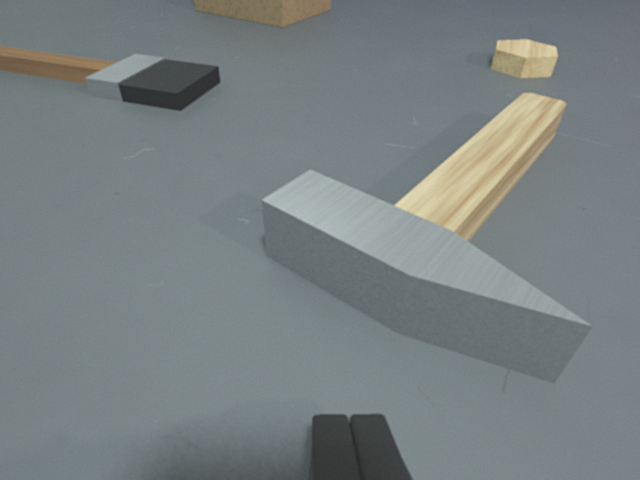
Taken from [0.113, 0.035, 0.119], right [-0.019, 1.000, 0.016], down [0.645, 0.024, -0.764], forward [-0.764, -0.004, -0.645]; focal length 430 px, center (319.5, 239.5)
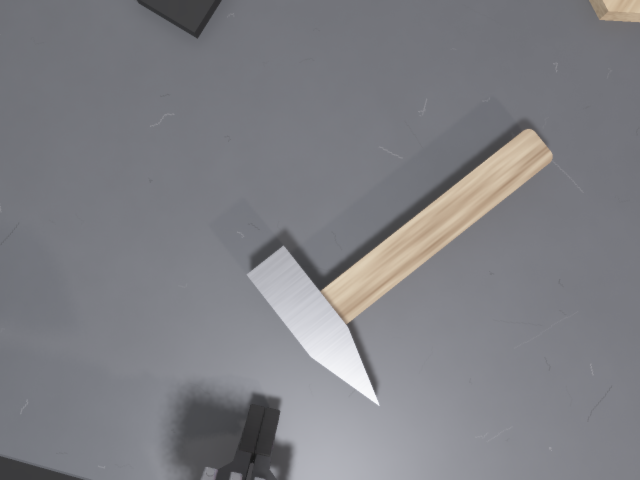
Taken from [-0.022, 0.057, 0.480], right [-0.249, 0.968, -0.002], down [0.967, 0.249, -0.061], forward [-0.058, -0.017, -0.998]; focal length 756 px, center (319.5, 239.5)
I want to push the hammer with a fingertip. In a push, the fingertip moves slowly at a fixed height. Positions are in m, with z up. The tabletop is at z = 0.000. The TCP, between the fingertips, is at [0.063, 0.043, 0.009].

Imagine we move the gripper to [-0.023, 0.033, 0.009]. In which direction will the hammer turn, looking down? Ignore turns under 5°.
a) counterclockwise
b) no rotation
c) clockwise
c
